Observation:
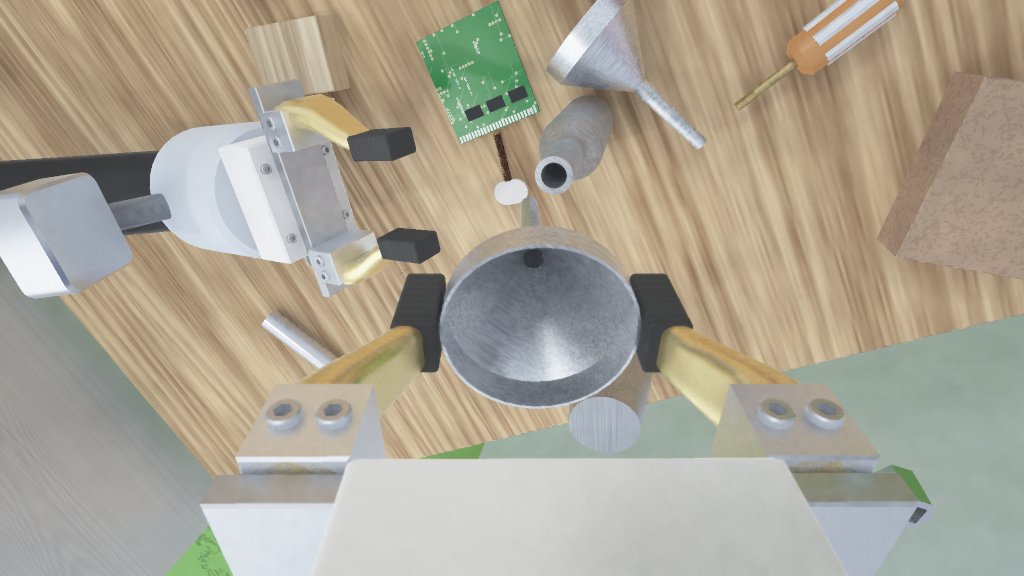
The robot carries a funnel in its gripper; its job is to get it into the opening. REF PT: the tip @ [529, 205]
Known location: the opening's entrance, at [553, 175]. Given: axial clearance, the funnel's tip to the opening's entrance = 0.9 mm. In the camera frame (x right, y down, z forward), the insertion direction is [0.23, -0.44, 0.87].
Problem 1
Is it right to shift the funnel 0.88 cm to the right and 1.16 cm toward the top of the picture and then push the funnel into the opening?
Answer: No. Tilt the funnel's tail end 13° to the left and 4° toward the top of the picture, pivoting on its tip. Then make that move, and slide it straight in.
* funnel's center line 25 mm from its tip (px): [531, 233]
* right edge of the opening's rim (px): [566, 176]
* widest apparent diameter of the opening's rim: 26 px
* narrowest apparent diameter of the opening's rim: 25 px
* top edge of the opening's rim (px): [554, 162]
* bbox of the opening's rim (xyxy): [541, 162, 566, 188]
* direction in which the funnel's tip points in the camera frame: [-0.01, -0.52, 0.86]
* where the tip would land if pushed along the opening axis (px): [529, 204]
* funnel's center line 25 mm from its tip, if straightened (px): [514, 227]
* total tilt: 14°
